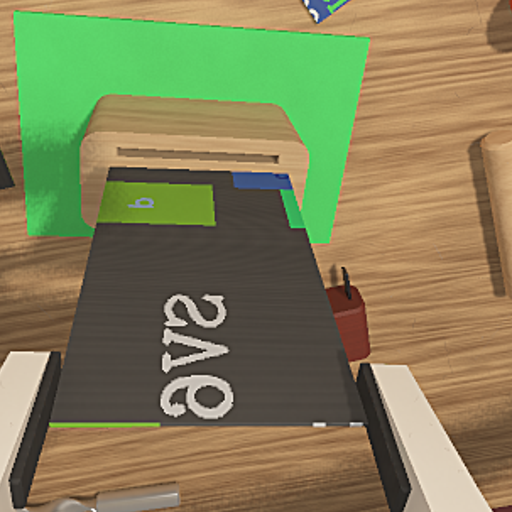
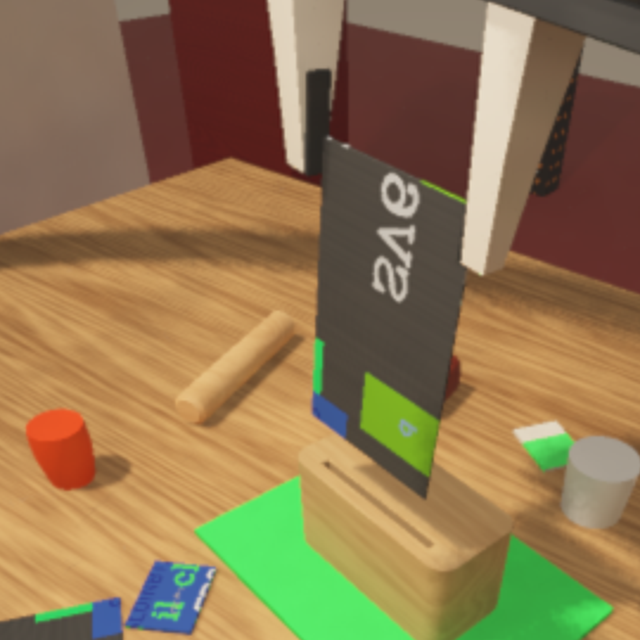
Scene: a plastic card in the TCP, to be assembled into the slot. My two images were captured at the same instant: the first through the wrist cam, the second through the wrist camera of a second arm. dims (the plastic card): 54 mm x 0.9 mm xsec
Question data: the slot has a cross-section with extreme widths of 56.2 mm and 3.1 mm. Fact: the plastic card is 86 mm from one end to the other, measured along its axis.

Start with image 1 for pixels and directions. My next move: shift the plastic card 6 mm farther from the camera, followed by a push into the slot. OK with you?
Not yet. Swing the plastic card's back end 2° right and 5° closer to the camera, pivoting on its tip. Then make that move, and guide it straight in.
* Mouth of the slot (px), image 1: (199, 156)
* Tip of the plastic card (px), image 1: (200, 170)
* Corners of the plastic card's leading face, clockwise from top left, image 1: (114, 166), (283, 172), (283, 175), (114, 168)
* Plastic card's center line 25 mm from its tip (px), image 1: (202, 218)
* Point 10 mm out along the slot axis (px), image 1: (200, 168)
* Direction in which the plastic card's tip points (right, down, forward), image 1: [-0.06, -0.50, 0.86]
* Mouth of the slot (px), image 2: (376, 501)
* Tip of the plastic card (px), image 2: (365, 454)
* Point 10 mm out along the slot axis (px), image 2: (376, 479)
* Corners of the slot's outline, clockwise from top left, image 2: (322, 462), (328, 459), (435, 543), (429, 547)
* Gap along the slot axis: 24 mm
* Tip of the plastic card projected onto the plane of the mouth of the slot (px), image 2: (365, 510)
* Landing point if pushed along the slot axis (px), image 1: (196, 140)
